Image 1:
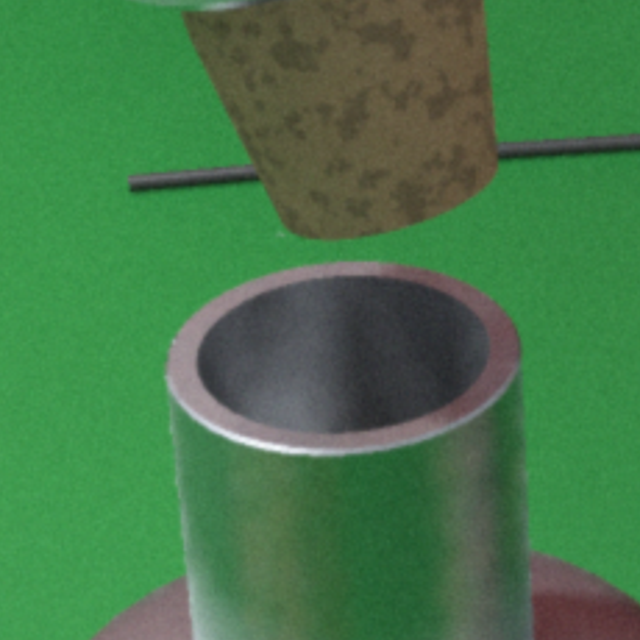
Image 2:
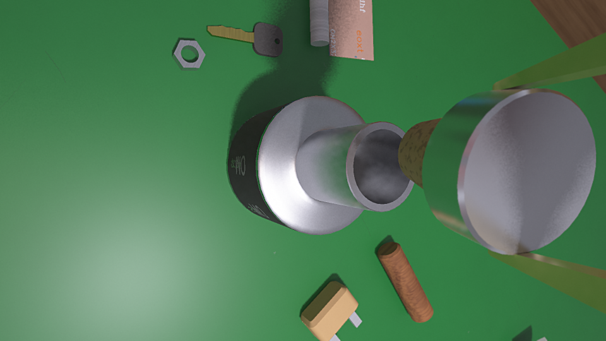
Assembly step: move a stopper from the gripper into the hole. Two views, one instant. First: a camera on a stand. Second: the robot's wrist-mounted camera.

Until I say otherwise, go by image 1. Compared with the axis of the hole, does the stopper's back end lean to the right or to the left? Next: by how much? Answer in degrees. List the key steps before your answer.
Leading end at (390, 191)
20 mm back along its center line: (339, 15)
If it were straight, that would be at (379, 21)
The difference has a component of 38.8 px to the left
At about 9.7 px/mm, that's 38.8 / 9.7 = 4.0 mm
Its back end leans asin(4.0 / 20) = 12° that way, so its leading end points to the right
Answer: 12° left
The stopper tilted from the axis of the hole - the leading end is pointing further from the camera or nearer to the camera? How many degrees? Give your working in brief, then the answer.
If it were straight, the stopper would be seen about 60° from end-on
It's seen about 70° from end-on
Its back end leans 70 - 60 = 10° further from the camera, so its leading end points nearer to the camera
Answer: 10° nearer
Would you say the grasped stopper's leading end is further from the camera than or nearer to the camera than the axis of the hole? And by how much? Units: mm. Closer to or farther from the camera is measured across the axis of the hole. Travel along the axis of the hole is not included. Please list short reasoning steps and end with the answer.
Image 1: leading end at (390, 191), hole at (343, 352)
Image 2: leading end at (426, 152), hole at (384, 166)
Let g be the gap along the axis, d the offset away from image 1's camera, and s the offset to the right in image 1
s ≈ 6.2 mm
In image 1 it looks 16.6 mm out along the axis: 0.85 g + 0.53 d = 16.6
In image 2 it looks 15.4 mm out along the axis: 0.65 g - 0.74 d + 0.17 s = 15.4
Solving: g = 20.4 mm, d = -1.4 mm
Answer: 1.4 mm nearer
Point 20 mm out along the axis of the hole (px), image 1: (331, 192)
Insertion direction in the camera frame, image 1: [0.05, 0.80, 0.59]
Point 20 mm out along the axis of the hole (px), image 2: (419, 167)
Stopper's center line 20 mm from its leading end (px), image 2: (462, 160)
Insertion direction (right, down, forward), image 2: [-0.46, -0.02, 0.89]
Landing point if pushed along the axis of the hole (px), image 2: (389, 153)
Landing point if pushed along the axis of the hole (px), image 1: (400, 355)
